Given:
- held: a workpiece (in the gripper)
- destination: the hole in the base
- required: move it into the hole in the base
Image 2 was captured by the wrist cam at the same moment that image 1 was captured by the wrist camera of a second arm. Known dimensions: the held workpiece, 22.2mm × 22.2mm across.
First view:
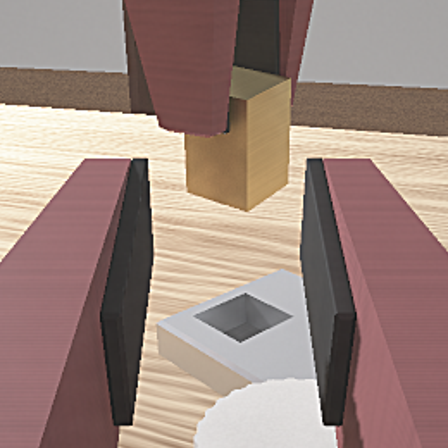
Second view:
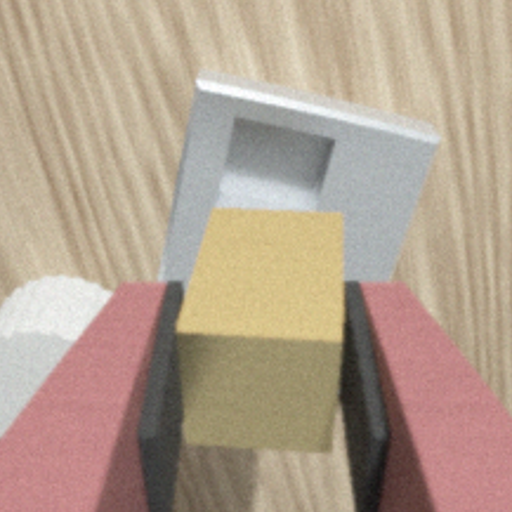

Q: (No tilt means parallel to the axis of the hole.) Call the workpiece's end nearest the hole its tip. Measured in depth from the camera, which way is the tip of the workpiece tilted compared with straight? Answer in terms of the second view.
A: Toward the camera

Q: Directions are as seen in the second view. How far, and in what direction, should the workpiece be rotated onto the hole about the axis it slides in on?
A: 13.0 degrees clockwise

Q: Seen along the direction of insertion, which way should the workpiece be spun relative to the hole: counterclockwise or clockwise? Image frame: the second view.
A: It should be spun clockwise.

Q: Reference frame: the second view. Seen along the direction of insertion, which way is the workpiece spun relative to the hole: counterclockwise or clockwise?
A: It's spun counterclockwise.

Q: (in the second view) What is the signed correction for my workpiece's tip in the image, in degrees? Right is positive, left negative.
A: -5.8°
